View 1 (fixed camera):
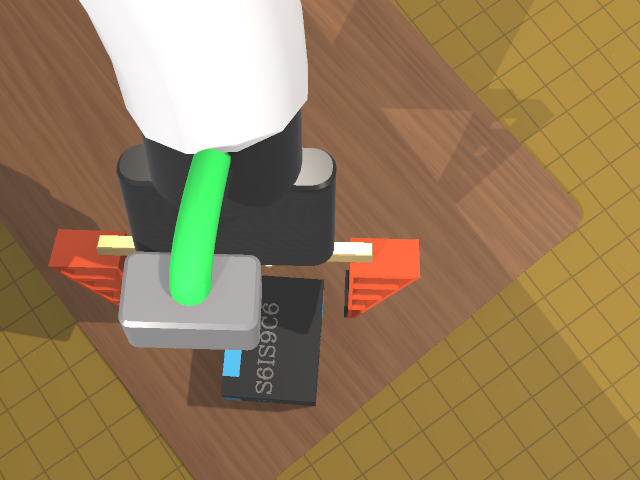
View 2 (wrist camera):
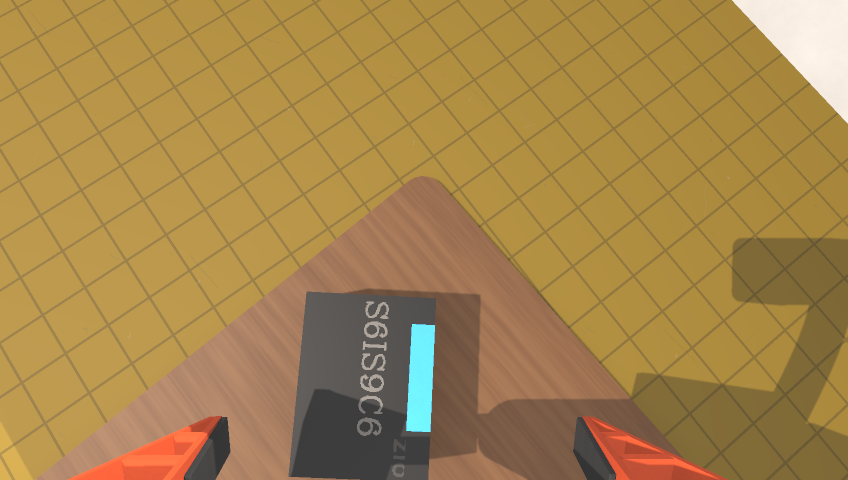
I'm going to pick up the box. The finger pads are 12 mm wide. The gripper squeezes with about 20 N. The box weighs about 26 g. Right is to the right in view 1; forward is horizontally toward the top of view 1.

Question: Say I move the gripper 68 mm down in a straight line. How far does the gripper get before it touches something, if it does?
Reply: About 60 mm
